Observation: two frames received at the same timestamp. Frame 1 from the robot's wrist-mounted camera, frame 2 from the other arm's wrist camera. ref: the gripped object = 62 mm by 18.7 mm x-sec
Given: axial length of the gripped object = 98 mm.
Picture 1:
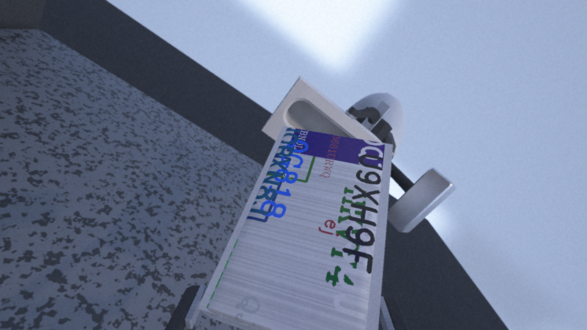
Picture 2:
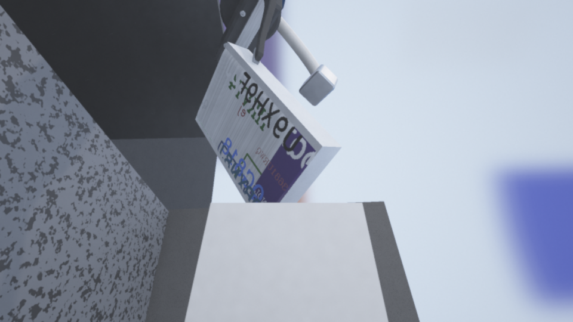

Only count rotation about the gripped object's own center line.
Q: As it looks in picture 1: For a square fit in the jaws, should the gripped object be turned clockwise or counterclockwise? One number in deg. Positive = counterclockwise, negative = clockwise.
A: -4
